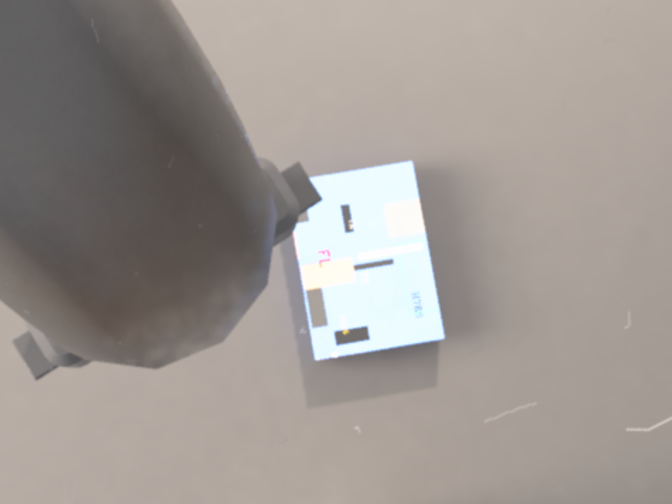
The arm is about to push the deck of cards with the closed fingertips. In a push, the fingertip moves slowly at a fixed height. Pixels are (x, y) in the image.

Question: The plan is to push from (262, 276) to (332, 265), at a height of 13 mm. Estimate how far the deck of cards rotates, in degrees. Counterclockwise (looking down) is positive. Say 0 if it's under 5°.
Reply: 0
